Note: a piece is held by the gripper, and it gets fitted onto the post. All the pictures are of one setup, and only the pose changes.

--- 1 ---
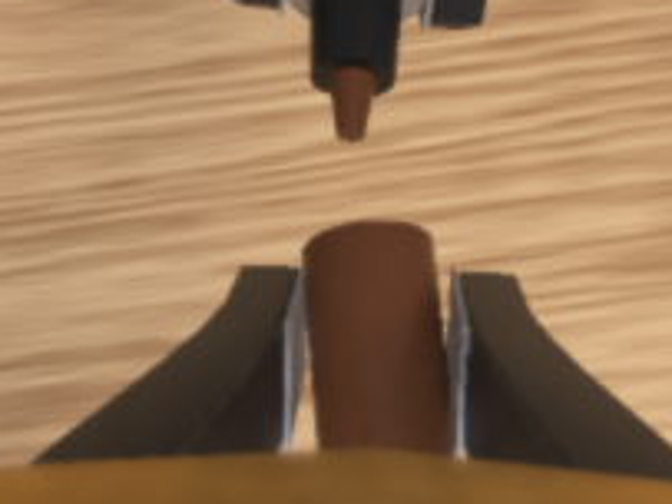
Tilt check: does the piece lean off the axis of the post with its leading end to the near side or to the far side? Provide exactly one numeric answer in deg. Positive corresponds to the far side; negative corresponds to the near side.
3
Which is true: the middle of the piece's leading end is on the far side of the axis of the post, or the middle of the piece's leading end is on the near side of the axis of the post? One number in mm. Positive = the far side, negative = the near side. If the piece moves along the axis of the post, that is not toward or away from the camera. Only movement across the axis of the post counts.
-1.8
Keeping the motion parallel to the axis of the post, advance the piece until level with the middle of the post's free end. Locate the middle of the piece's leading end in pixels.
[371, 130]

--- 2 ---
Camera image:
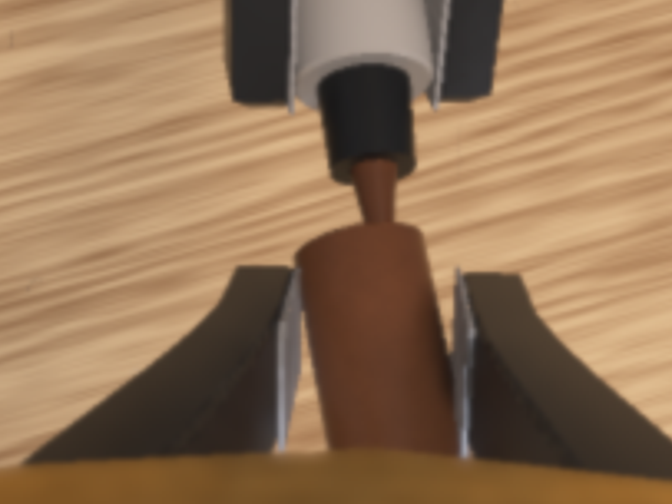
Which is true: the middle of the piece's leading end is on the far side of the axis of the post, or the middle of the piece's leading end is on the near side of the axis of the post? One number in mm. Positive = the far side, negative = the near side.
-4.1
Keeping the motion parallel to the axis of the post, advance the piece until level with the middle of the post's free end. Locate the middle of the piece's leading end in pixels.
[355, 219]

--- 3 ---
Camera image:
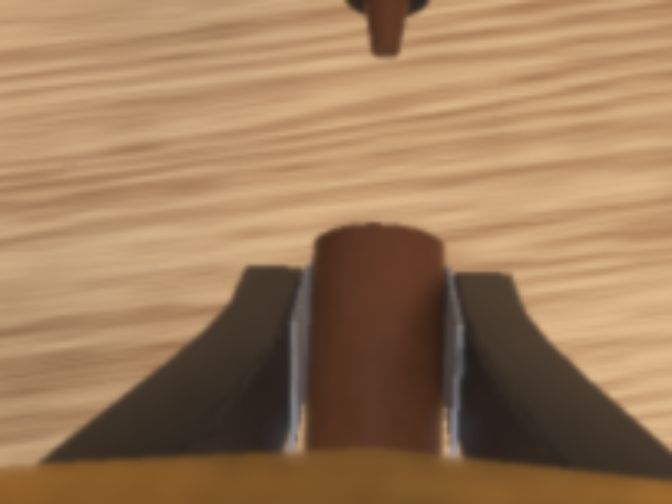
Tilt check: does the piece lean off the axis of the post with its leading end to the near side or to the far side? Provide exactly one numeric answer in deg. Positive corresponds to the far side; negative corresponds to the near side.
0
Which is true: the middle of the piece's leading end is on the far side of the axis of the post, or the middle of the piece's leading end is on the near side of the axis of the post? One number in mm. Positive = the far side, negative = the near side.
0.0
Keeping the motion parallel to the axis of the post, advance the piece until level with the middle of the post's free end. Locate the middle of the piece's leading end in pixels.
[385, 51]

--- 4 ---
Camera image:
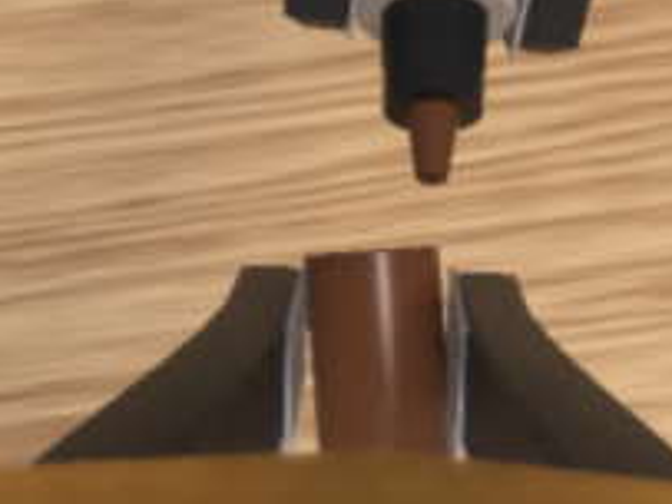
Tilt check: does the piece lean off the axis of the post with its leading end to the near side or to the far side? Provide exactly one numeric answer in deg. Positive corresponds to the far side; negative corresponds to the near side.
-19
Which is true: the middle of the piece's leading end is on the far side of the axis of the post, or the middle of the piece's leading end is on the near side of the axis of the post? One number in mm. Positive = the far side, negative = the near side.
13.8
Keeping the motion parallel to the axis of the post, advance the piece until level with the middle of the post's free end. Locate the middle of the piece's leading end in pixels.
[372, 218]

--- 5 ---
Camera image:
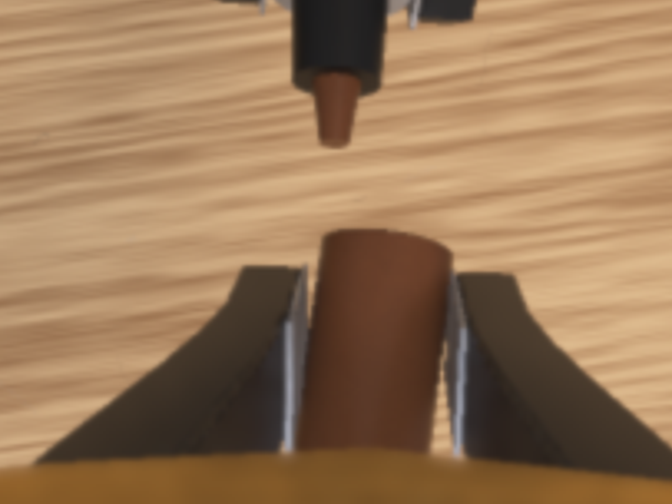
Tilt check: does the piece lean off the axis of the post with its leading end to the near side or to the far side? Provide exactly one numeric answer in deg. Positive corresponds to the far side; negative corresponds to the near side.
0
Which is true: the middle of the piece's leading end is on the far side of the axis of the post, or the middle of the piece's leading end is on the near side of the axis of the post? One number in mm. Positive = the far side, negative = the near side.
0.4
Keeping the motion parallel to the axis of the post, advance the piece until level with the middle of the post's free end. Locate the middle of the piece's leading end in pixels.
[390, 147]

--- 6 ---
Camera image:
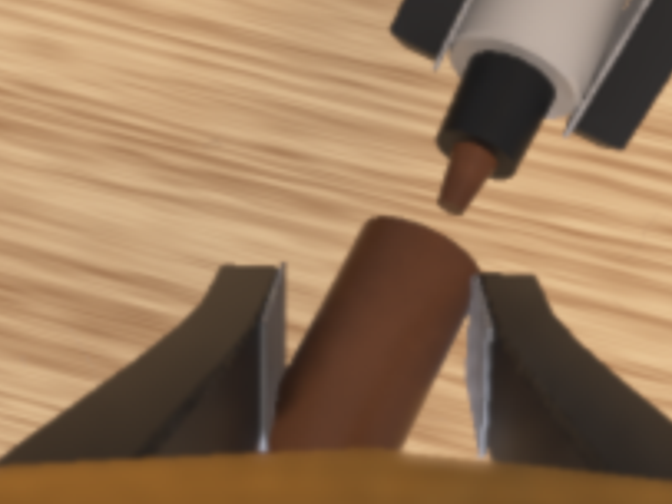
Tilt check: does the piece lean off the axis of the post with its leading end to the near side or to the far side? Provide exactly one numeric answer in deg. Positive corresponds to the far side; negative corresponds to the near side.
4
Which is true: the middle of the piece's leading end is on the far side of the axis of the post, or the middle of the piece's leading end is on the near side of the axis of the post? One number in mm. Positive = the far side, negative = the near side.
-2.4
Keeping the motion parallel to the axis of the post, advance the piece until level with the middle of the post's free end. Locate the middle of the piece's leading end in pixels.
[448, 200]

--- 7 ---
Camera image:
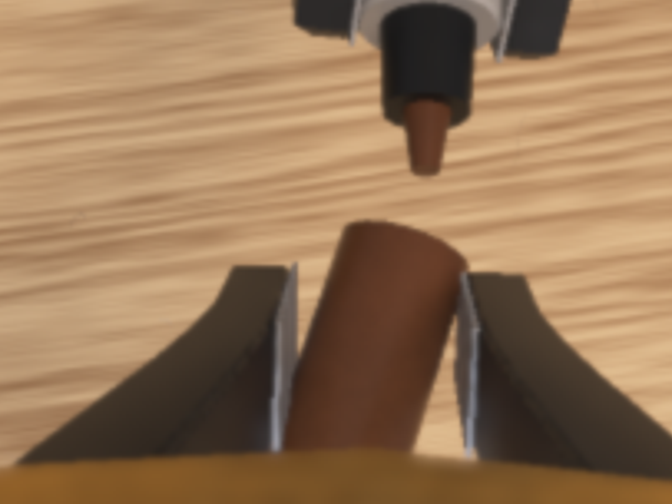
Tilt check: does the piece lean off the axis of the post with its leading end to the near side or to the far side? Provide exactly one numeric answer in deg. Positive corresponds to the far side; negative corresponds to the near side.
1
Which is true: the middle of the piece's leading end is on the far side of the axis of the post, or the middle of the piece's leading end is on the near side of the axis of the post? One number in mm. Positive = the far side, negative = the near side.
1.5
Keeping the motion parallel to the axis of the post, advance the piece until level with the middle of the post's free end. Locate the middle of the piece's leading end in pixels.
[407, 175]

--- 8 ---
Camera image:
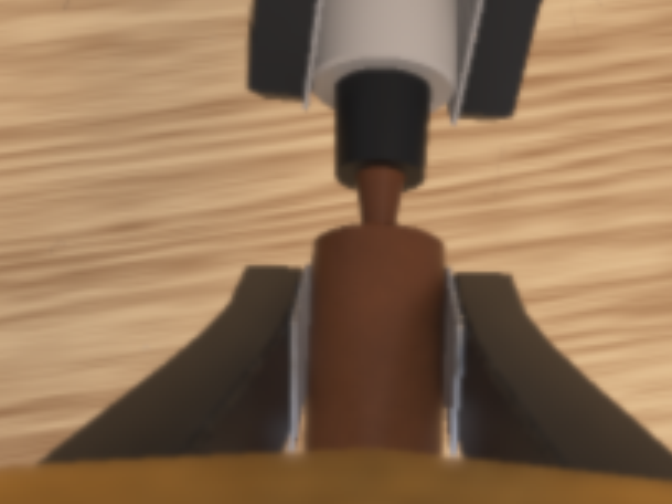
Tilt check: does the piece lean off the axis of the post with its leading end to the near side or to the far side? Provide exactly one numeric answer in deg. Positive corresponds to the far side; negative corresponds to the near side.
0
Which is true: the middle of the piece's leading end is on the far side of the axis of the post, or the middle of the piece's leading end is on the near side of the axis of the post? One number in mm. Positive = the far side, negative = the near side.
-0.1
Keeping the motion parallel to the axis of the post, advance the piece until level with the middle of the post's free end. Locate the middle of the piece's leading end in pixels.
[379, 237]
